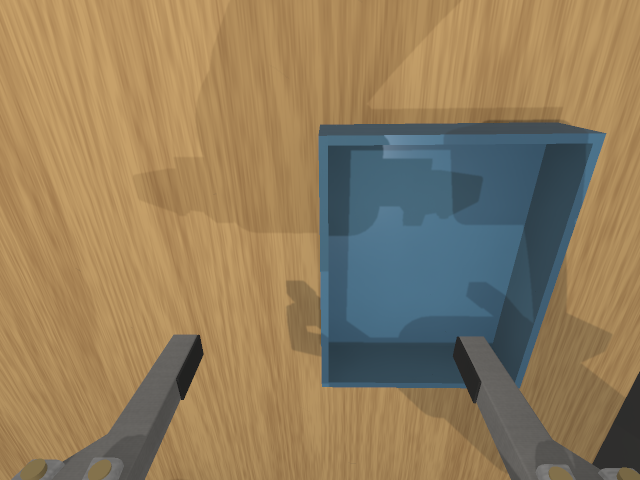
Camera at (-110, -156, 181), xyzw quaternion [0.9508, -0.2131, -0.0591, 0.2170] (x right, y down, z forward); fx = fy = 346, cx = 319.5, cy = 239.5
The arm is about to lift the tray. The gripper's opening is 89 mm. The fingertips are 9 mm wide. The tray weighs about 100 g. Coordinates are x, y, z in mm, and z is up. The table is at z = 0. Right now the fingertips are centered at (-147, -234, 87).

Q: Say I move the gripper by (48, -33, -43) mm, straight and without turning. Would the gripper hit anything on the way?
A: No.

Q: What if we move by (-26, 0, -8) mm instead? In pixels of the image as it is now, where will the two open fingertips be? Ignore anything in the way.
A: (152, 351) and (380, 353)
